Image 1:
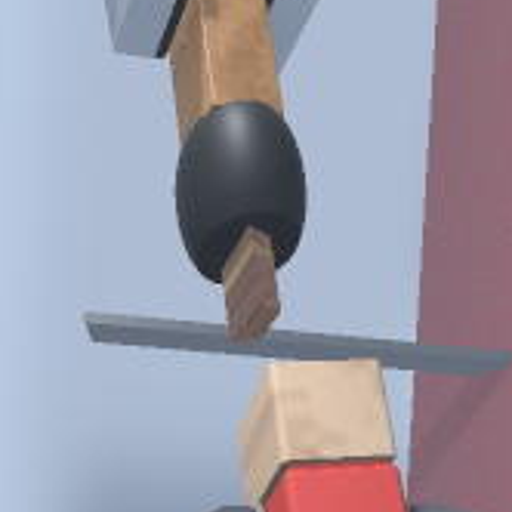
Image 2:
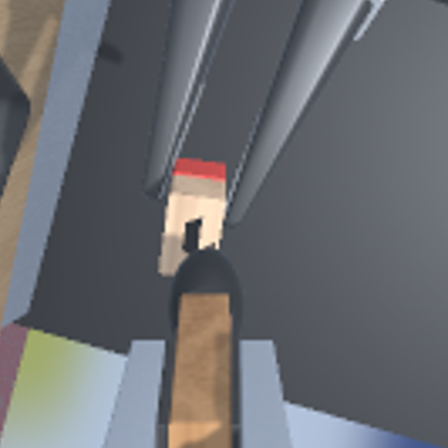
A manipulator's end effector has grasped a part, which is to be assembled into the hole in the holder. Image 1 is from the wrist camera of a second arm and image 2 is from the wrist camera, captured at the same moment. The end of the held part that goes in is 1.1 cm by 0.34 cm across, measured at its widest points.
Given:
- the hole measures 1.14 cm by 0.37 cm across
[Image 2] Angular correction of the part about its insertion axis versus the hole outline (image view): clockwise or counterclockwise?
clockwise

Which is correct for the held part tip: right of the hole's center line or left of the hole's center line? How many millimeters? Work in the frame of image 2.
right, 4.1 mm
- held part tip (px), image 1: (258, 324)
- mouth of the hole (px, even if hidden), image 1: (304, 399)
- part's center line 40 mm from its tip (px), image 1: (220, 56)
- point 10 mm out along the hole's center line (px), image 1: (292, 323)
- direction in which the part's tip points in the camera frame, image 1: [0.15, 0.93, -0.35]
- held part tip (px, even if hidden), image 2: (208, 262)
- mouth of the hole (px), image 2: (191, 237)
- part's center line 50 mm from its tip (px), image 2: (202, 400)
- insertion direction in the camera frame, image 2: [0.00, -0.33, 0.94]
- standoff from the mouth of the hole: 10.3 mm
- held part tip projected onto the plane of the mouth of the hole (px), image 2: (209, 242)
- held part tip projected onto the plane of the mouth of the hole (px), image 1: (269, 402)
